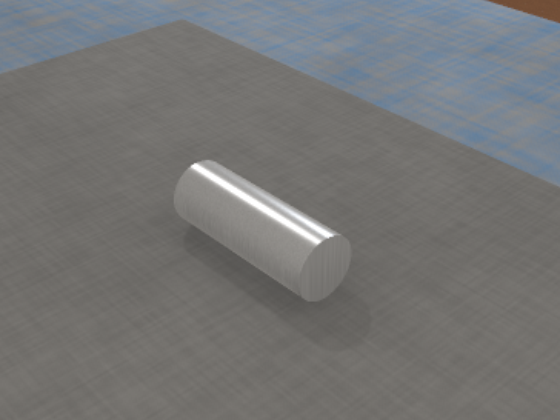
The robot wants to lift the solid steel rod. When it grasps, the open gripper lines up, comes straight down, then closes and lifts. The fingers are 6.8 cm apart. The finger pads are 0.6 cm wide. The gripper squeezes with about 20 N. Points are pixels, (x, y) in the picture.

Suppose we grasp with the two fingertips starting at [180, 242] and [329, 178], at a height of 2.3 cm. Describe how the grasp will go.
It slips out of the fingers as they lift.
